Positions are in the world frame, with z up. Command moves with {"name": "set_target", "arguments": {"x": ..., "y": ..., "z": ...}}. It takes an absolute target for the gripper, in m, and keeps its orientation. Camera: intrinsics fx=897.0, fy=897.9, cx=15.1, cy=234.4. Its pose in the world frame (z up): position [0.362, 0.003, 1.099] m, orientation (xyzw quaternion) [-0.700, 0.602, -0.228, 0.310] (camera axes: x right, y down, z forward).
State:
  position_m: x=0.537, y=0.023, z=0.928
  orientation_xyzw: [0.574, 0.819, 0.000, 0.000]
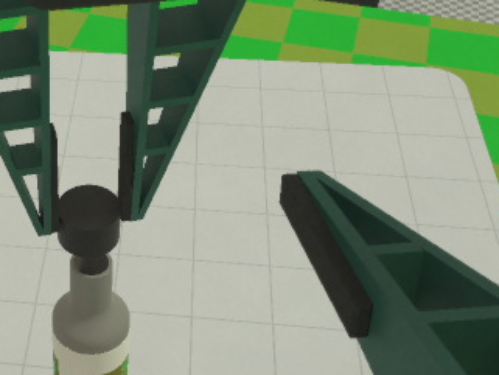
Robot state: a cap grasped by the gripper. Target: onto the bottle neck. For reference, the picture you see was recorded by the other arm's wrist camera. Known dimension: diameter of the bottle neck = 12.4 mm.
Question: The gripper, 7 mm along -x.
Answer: {"name": "set_target", "arguments": {"x": 0.530, "y": 0.023, "z": 0.928}}
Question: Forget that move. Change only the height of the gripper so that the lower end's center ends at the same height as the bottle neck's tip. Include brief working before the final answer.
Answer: Now at x=0.537, y=0.023, z=0.928
Move by x=0.000, y=0.000, z=-0.011
x: 0.537 + 0.000 = 0.537
y: 0.023 + 0.000 = 0.023
z: 0.928 - 0.011 = 0.917
Answer: {"name": "set_target", "arguments": {"x": 0.537, "y": 0.023, "z": 0.917}}
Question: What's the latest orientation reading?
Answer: [0.574, 0.819, 0.000, 0.000]
